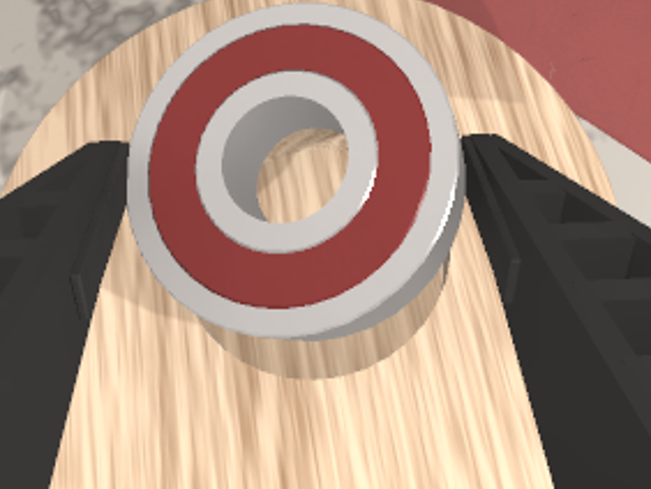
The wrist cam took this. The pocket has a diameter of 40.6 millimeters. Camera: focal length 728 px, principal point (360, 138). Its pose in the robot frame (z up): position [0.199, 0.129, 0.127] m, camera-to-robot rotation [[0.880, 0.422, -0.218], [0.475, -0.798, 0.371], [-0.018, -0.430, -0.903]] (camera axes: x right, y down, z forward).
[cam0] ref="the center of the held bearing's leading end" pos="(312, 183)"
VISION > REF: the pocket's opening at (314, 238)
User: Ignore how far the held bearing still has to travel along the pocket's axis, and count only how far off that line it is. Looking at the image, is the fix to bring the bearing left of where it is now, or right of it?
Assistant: The fix is to bring it left.

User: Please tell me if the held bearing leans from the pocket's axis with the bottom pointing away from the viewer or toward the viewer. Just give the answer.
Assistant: away

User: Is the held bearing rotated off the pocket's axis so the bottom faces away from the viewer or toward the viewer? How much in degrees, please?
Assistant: away, 5.5 degrees

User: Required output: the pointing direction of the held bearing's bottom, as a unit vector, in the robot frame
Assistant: [0.10, 0.21, -0.97]

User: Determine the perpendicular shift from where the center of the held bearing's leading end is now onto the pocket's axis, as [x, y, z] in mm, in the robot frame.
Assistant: [0.4, -2.4, 0.0]

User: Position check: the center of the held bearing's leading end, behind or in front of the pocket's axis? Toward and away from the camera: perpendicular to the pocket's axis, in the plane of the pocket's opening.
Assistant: behind

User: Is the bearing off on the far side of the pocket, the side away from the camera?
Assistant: Yes

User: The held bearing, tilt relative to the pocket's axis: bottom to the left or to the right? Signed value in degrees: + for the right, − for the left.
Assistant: 12.2

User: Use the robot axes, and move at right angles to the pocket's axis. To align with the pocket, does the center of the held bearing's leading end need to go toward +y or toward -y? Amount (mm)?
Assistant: -y, 2.4 mm
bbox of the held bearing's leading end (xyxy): [170, 43, 464, 340]
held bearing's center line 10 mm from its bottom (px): (290, 163)
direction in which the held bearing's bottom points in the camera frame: [0.20, 0.29, 0.94]
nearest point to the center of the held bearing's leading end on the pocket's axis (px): (305, 199)
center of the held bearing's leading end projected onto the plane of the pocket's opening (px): (320, 223)
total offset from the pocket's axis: 2.4 mm
